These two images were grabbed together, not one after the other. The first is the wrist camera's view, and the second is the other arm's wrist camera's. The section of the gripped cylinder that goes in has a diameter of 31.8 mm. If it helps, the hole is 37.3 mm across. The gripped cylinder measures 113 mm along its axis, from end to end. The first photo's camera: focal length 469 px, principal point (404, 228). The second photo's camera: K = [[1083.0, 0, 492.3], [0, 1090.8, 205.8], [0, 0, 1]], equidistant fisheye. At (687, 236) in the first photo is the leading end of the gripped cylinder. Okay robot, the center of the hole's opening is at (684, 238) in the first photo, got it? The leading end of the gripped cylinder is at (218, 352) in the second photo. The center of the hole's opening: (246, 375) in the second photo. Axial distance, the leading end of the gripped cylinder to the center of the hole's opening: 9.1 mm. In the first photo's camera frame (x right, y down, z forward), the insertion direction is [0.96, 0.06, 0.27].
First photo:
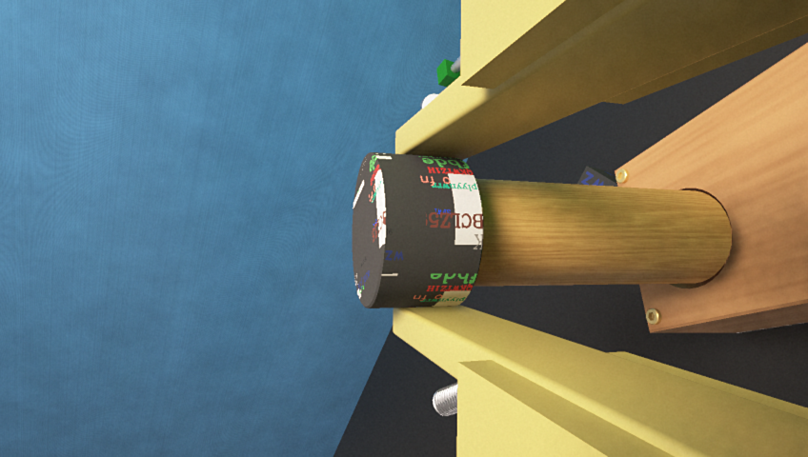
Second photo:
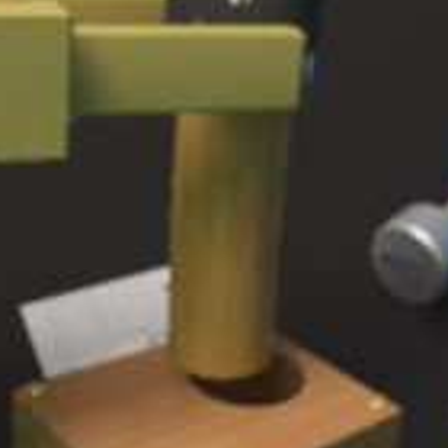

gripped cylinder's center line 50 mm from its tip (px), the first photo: (562, 234)

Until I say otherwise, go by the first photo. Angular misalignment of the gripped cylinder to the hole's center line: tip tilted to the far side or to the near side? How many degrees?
far side, 0.5 deg

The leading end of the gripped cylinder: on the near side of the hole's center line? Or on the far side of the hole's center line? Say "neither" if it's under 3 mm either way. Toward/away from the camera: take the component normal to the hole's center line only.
near side

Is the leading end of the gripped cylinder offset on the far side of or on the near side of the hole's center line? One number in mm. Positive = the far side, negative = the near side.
-10
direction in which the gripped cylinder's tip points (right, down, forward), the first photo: [0.96, 0.02, 0.28]
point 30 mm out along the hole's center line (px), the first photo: (616, 233)
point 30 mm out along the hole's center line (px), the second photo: (254, 287)

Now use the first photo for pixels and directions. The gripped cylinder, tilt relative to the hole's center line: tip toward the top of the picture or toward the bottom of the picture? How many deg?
up, 2.1 deg

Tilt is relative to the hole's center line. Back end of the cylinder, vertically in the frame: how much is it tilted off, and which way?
2.1°, down
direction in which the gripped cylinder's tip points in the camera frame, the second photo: [-0.15, 0.94, 0.31]
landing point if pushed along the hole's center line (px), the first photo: (708, 238)
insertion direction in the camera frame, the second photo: [-0.17, 0.93, 0.34]
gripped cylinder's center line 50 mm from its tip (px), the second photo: (227, 195)
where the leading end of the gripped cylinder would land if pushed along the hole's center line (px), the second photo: (216, 378)

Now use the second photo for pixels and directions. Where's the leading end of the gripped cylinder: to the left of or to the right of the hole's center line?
left

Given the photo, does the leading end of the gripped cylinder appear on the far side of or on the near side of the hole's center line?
near side

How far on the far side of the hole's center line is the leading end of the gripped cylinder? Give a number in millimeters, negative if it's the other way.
-4
